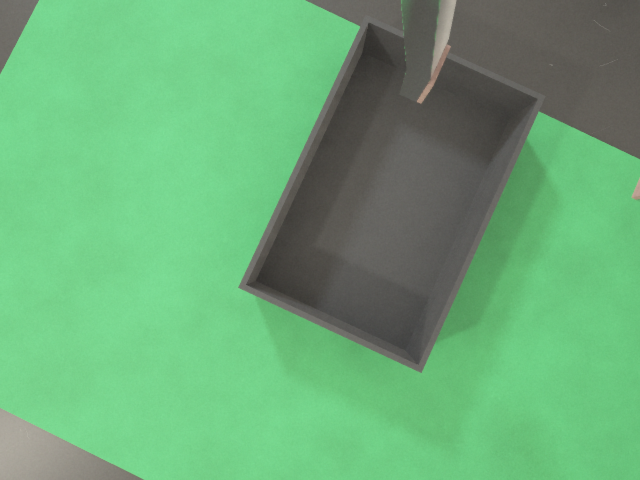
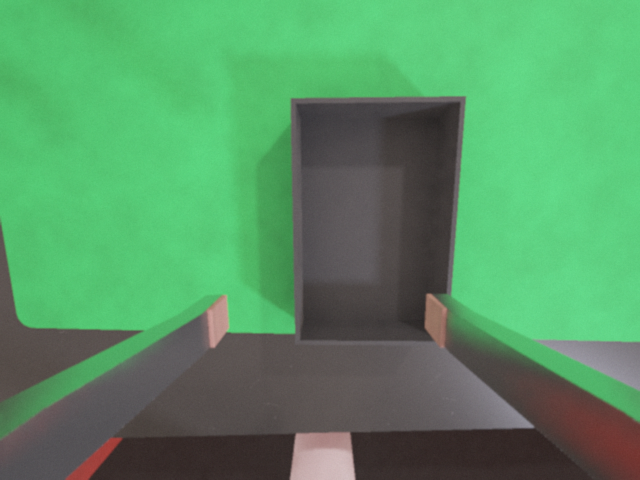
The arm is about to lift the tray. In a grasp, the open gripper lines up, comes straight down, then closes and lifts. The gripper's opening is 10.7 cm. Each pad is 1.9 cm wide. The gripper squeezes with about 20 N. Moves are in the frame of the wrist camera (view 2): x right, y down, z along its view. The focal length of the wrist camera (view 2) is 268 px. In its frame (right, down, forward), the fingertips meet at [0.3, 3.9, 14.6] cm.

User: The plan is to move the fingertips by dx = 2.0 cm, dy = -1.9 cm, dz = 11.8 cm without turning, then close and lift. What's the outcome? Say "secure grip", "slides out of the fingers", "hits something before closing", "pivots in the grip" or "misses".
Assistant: secure grip

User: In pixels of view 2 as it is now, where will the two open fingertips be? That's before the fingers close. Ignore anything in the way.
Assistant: [289, 260] and [398, 259]

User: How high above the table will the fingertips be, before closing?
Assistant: 0.7 cm
